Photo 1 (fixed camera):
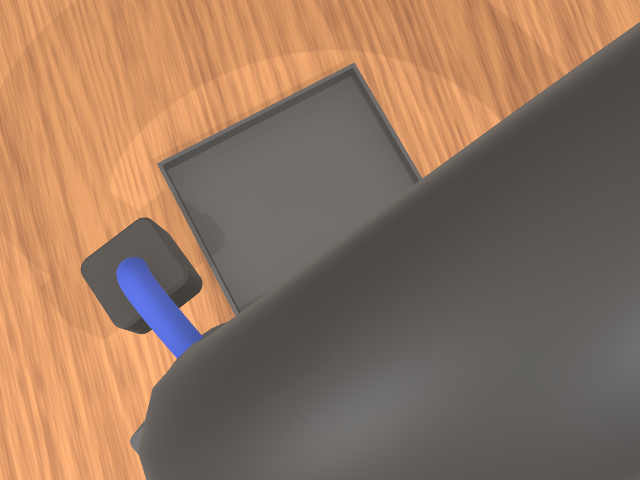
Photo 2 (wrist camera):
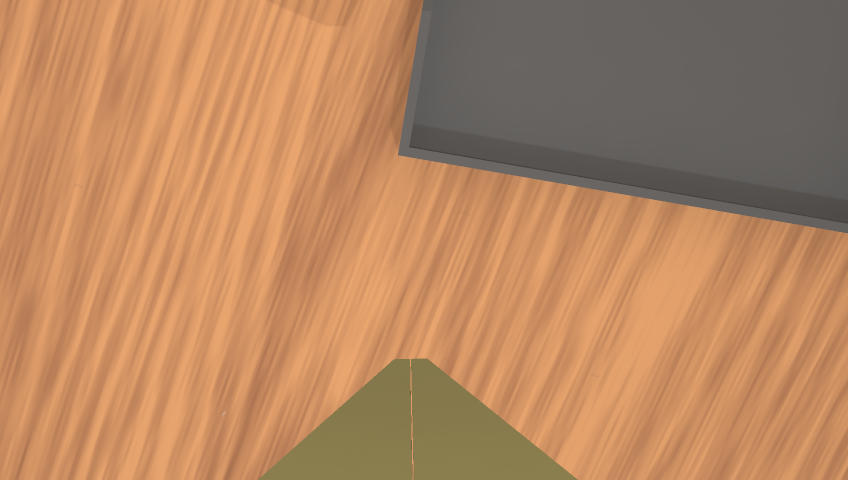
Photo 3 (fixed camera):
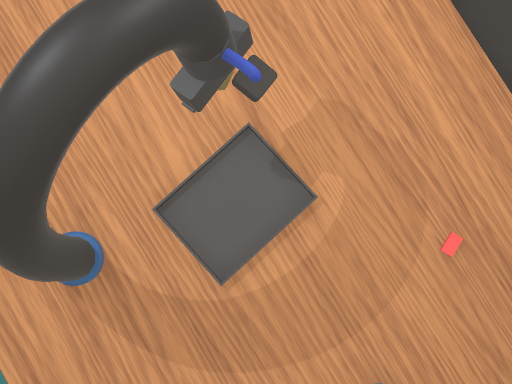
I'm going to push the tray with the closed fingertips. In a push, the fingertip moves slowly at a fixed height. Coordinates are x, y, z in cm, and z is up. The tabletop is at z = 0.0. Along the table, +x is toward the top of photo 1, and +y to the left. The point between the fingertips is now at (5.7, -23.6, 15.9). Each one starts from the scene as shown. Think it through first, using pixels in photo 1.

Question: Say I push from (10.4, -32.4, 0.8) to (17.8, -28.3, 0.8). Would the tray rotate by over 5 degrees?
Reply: Center of mass: (299, 191)
Path: (361, 301) to (318, 225)
Looking along the push, its line passes 0.1 cm right of the center of mass.
That leaves almost no lever to turn it.
Answer: No.

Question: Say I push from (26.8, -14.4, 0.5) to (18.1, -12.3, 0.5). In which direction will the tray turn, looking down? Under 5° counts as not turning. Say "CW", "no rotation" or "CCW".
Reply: Center of mass: (299, 191)
Path: (179, 137) to (154, 223)
Looking along the push, its line passes 12.9 cm right of the center of mass.
Pushing on the right turns it counterclockwise.
Answer: CCW

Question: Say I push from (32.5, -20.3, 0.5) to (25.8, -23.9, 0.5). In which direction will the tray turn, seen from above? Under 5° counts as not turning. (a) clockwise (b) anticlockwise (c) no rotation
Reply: Center of mass: (299, 191)
Path: (239, 83) to (274, 147)
The line of the push goes through the center of mass.
That leaves almost no lever to turn it.
Answer: c

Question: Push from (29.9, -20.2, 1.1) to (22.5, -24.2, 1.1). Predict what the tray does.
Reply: Center of mass: (299, 191)
Path: (237, 105) to (276, 177)
Looking along the push, its line passes 1.3 cm right of the center of mass.
Pushing on the right turns it counterclockwise.
Answer: It slides, and turns counterclockwise by about 10° (seen from above).

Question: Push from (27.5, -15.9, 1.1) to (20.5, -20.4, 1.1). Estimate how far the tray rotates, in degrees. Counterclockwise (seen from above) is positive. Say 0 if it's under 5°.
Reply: Center of mass: (299, 191)
Path: (193, 129) to (237, 198)
Looking along the push, its line passes 5.5 cm right of the center of mass.
Pushing on the right turns it counterclockwise.
Answer: 20
